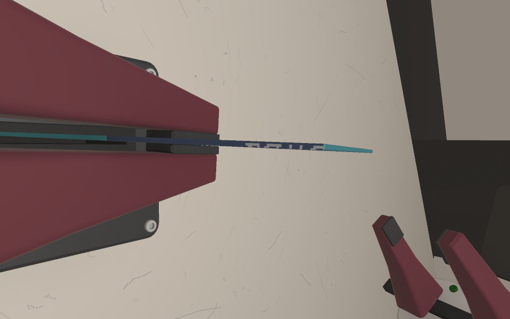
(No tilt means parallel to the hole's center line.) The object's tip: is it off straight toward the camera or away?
Toward, by 14°.
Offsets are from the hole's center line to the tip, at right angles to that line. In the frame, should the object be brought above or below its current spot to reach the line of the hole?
Below
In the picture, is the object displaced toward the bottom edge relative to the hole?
No
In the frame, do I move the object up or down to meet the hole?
down
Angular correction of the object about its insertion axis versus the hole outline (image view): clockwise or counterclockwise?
counterclockwise
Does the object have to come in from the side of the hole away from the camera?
Yes
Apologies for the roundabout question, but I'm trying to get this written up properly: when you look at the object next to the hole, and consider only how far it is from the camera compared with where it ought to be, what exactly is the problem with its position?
It's too far from the camera
